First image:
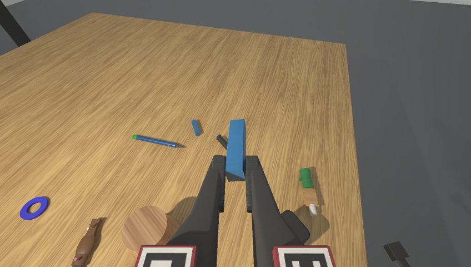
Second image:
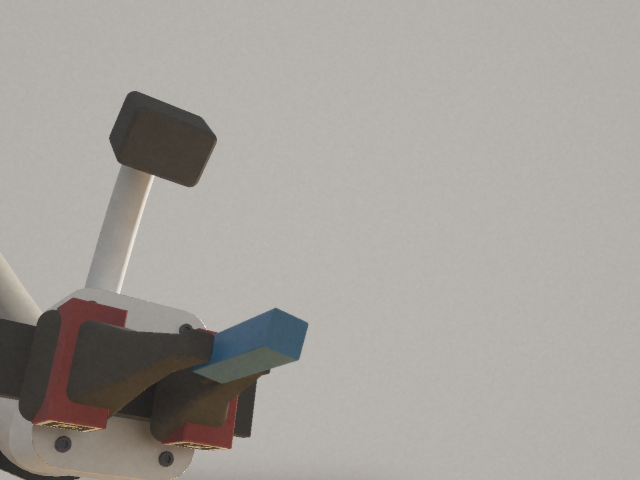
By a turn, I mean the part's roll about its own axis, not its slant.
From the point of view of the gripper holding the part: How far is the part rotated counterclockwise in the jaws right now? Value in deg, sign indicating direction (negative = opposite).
10

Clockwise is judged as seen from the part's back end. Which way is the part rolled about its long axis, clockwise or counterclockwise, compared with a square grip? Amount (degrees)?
10° counterclockwise

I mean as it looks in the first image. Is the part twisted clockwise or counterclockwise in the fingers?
counterclockwise

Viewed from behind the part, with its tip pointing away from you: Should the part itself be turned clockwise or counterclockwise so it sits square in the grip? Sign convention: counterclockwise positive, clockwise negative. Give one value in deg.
-10
